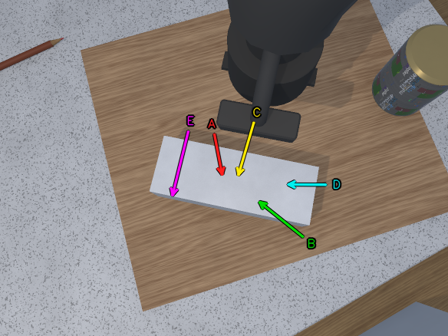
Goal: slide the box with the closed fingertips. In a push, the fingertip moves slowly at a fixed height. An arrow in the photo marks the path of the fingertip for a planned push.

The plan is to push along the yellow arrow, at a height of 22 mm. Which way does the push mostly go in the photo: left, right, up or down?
down

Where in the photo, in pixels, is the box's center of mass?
[234, 182]

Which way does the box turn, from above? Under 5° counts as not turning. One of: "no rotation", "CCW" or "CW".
no rotation
